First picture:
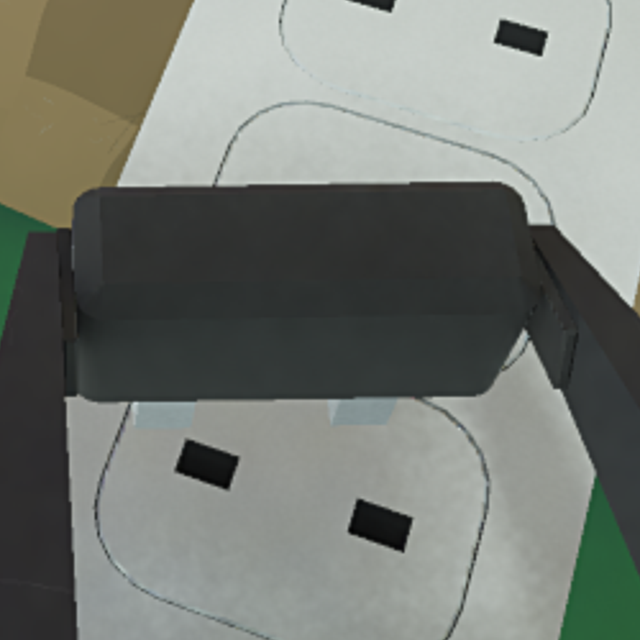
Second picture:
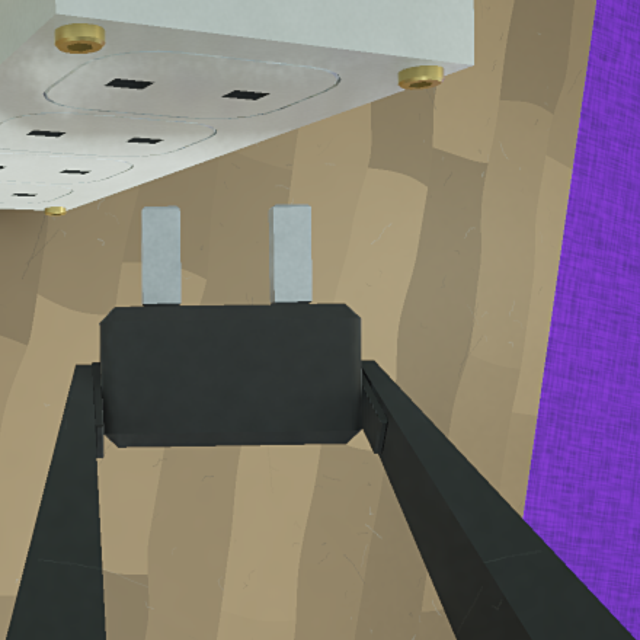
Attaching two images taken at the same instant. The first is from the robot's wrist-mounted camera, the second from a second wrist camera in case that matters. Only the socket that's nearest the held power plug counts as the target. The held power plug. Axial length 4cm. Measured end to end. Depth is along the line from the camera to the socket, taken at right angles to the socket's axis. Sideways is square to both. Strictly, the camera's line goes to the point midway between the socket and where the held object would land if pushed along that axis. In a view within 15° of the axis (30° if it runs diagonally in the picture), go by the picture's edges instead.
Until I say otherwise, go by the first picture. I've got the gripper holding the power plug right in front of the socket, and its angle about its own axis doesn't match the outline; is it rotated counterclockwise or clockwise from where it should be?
It's rotated 22° counterclockwise from where it should be.
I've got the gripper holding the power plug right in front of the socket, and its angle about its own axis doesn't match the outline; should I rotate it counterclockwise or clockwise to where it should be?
Rotate it 22° clockwise.
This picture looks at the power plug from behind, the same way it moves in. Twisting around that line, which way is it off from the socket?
Counterclockwise.
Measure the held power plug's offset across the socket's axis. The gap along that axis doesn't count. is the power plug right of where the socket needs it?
no
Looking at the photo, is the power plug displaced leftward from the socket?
Yes
